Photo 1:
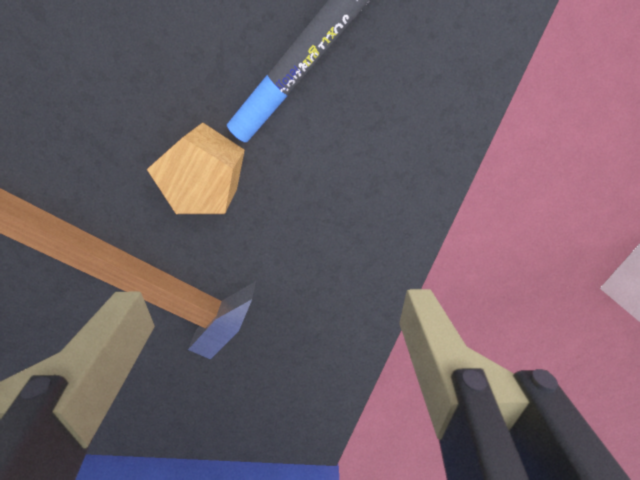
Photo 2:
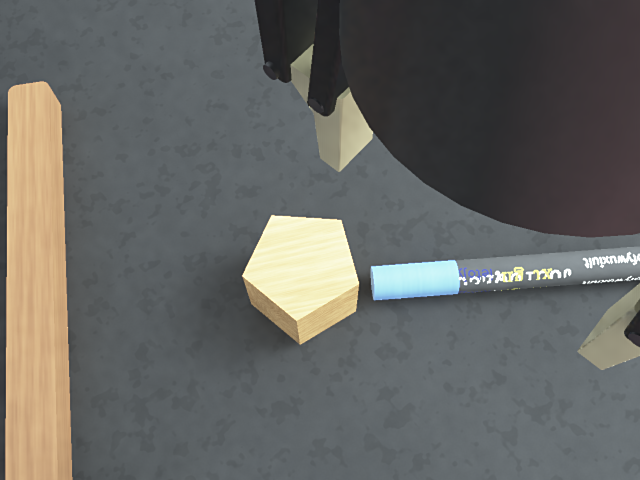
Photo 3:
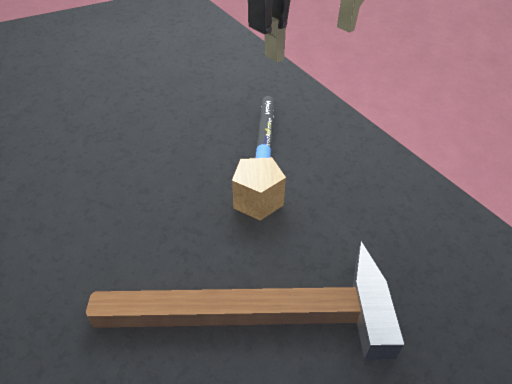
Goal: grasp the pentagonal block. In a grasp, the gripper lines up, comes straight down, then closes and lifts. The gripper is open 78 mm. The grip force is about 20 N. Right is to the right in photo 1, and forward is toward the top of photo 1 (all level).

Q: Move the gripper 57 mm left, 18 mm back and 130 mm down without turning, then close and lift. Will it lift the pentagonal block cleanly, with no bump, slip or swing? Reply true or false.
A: true

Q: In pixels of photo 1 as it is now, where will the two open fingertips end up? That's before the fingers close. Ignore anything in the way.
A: (155, 192) and (269, 193)

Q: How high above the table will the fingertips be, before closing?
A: 20 mm
